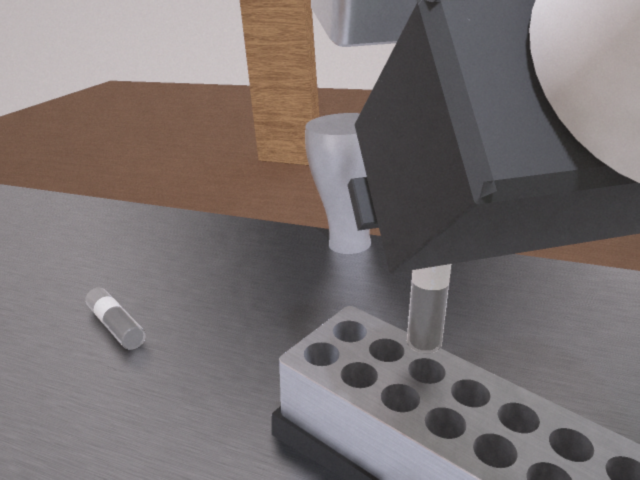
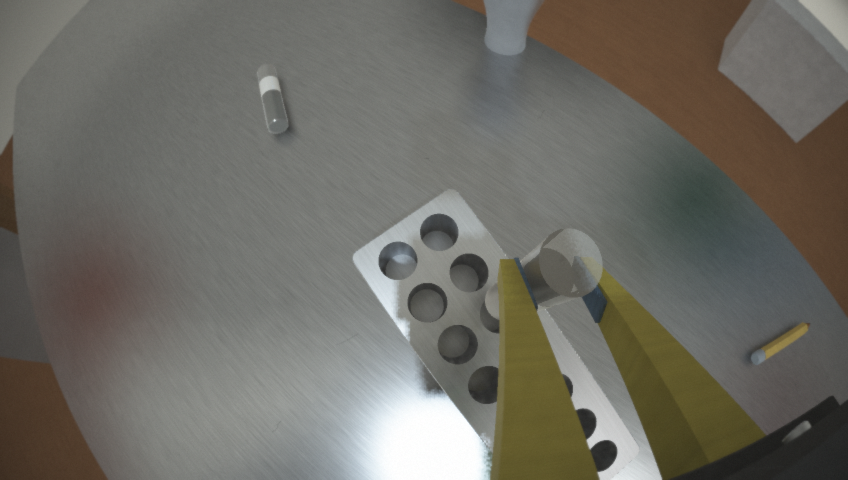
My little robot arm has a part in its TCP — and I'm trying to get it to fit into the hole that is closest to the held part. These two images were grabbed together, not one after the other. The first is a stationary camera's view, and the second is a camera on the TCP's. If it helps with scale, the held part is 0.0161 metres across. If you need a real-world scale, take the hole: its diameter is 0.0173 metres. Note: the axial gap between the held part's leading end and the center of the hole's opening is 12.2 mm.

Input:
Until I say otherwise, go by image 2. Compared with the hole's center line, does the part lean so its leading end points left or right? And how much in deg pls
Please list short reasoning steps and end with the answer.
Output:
Leading end at (504, 301)
50 mm back along its center line: (546, 277)
If it were straight, that would be at (544, 289)
The difference has a component of 2.6 px right
At about 3.45 px/mm, that's 2.6 / 3.45 = 0.8 mm
Its tail end leans asin(0.8 / 50) = 1° that way, so its leading end points left
=> left, 1°
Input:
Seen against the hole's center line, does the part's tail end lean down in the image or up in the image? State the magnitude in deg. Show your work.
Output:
Leading end at (504, 301)
50 mm back along its center line: (546, 277)
If it were straight, that would be at (544, 289)
The difference has a component of 11.8 px up in the image
At about 3.69 px/mm, that's 11.8 / 3.69 = 3.2 mm
Its tail end leans asin(3.2 / 50) = 4° that way, so its leading end points down in the image
=> up, 4°
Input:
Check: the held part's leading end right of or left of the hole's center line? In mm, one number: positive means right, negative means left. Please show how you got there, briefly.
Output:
Leading end at (504, 301), hole at (499, 313)
Gap along the axis ≈ 12.2 mm
Pushed straight in, it lands at (498, 302)
Its miss has a component of 1.1 px left
Scale that way ≈ 2.23 px/mm
Offset = 1.1 / 2.23 = 0.5 mm
=> -0.5
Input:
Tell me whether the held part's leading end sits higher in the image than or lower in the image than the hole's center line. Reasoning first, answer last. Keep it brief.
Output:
Leading end at (504, 301), hole at (499, 313)
Gap along the axis ≈ 12.2 mm
Pushed straight in, it lands at (498, 302)
Its miss has a component of 10.9 px up in the image
Scale that way ≈ 2.28 px/mm
Offset = 10.9 / 2.28 = 4.8 mm
=> higher
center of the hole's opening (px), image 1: (426, 370)
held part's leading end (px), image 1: (424, 343)
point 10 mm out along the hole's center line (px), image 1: (428, 354)
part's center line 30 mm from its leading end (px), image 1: (429, 288)
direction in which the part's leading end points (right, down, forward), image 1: [0.00, 0.89, 0.45]
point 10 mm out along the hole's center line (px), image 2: (504, 313)
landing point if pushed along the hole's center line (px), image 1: (421, 364)
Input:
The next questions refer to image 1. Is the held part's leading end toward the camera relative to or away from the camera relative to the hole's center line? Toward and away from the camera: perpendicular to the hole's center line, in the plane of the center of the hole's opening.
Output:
away
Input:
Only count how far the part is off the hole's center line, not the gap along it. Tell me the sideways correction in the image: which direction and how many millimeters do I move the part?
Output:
Right, 2.7 mm
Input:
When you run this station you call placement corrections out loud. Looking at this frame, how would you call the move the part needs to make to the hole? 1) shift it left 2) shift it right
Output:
2
